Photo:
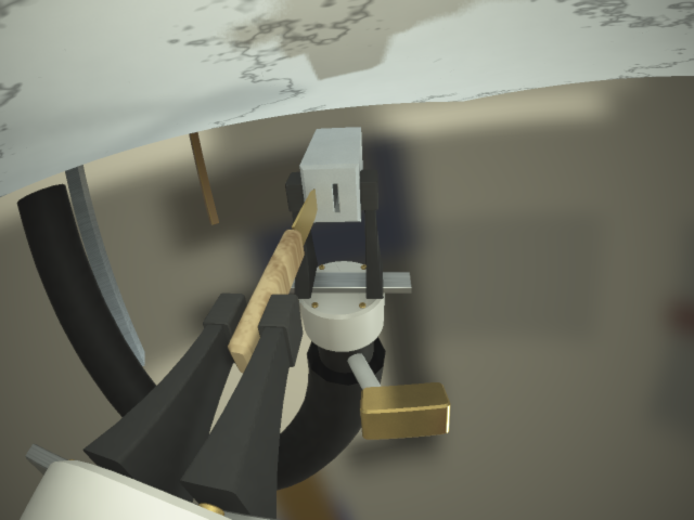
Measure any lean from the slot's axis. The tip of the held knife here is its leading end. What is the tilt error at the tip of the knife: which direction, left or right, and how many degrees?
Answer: Right, 5.5°

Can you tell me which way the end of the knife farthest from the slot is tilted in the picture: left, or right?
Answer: Left

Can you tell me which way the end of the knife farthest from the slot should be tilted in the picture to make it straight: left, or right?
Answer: Right

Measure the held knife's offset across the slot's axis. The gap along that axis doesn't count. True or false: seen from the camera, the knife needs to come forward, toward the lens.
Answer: True

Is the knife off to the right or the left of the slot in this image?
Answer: The left

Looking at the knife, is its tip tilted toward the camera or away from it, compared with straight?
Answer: toward

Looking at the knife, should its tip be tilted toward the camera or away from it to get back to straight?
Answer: away
